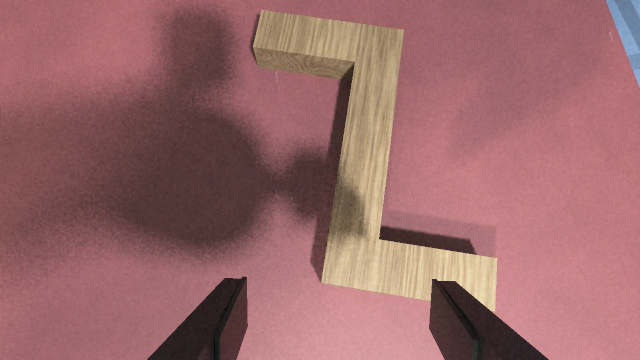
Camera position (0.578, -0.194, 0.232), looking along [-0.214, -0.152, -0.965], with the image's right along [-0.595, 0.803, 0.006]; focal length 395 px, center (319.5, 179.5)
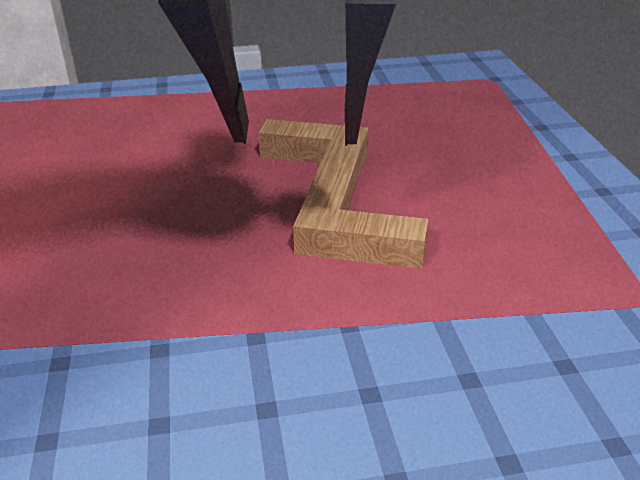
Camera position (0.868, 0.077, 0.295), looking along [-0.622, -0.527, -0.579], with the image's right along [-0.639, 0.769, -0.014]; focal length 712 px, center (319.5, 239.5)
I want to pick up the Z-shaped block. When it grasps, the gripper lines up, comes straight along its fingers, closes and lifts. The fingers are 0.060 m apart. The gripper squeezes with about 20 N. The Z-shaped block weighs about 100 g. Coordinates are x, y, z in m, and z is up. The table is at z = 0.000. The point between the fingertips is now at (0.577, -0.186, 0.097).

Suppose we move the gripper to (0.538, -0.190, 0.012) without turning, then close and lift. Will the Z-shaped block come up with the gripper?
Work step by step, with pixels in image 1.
Open fingertips: (312, 232) and (420, 233)
Their height above the table: 0.012 m
Way in: a finger hits the Z-shaped block at (429, 258).
Answer: No

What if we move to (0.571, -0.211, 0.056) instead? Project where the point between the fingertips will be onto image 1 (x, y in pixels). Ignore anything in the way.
(296, 252)
